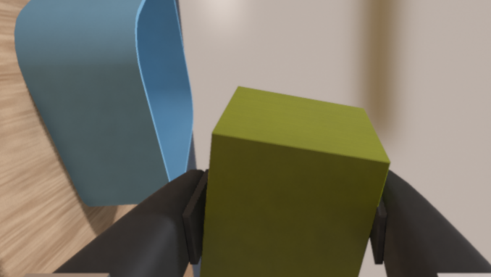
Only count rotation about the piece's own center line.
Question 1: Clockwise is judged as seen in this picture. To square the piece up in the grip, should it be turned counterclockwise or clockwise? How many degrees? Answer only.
Counterclockwise, 11°
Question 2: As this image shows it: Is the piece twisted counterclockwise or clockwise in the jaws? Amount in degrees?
Clockwise, 11°
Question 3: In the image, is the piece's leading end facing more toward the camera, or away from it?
Away
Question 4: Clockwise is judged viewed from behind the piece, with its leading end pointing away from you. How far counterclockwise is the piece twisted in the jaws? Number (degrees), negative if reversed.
-11
